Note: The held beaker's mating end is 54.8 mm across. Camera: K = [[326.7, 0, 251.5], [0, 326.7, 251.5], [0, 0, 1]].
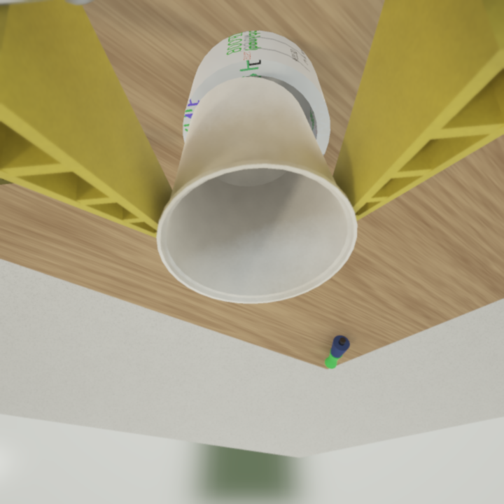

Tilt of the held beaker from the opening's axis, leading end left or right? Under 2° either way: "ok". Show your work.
Leading end at [248, 139]
50 mm back along its center line: [254, 208]
If it were straight, that would be at [247, 211]
The difference has a component of 6.5 px right
At about 2.72 px/mm, that's 6.5 / 2.72 = 2.4 mm
Its back end leans asin(2.4 / 50) = 3° that way, so its leading end points left
Final answer: Left

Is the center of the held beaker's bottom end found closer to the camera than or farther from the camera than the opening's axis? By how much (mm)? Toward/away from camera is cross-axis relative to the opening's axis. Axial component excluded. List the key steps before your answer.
Leading end at [248, 139], opening at [256, 139]
Gap along the axis ≈ 10.7 mm
Pushed straight in, it lands at [248, 127]
Its miss has a component of 12.0 px closer to the camera
Scale that way ≈ 1.86 px/mm
Offset = 12.0 / 1.86 = 6.5 mm
Final answer: 6.5 mm closer
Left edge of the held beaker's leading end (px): [189, 141]
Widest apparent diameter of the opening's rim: 121 px
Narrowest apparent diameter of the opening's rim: 111 px
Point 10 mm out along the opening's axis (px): [256, 150]
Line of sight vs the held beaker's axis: 29°
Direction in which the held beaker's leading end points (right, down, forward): [-0.05, -0.74, 0.67]
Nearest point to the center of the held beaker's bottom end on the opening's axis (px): [256, 151]
